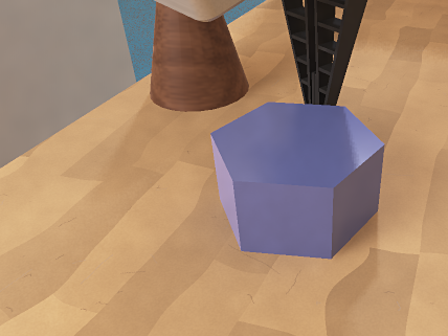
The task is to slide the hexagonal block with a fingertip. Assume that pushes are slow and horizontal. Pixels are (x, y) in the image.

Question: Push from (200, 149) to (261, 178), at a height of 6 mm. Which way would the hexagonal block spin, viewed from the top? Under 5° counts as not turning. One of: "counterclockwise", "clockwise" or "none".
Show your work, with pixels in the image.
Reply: In the image, it goes mostly right.
The center of mass is at (296, 173). Projected to the push's height, it's at (297, 195).
The push's line passes through the center of mass.
Pushing right, through the center of mass, slides it with almost no turn.
Answer: none
